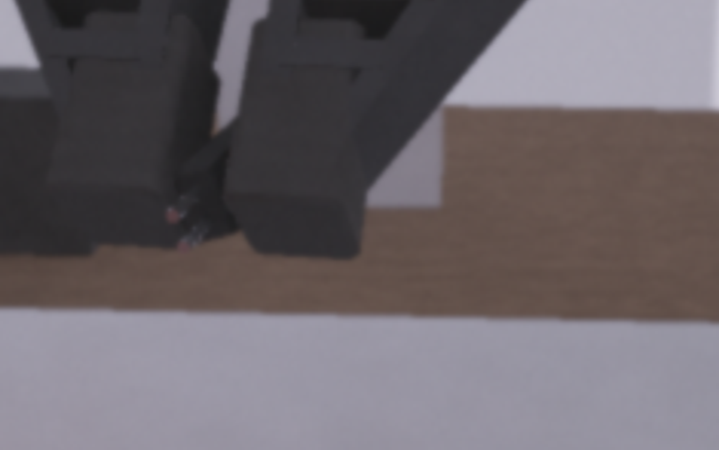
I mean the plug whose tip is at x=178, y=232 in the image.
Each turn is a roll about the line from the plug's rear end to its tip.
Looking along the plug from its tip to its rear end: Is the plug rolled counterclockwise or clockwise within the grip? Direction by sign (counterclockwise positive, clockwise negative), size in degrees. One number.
18
